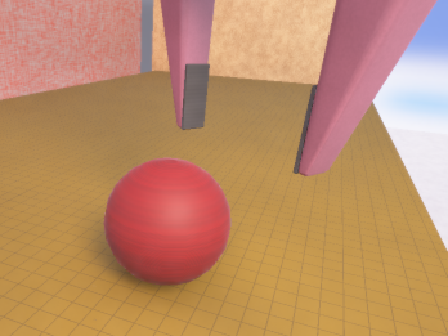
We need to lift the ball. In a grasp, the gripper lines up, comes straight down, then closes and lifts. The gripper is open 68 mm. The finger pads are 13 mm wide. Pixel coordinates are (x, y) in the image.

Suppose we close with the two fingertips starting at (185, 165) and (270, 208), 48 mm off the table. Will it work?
No
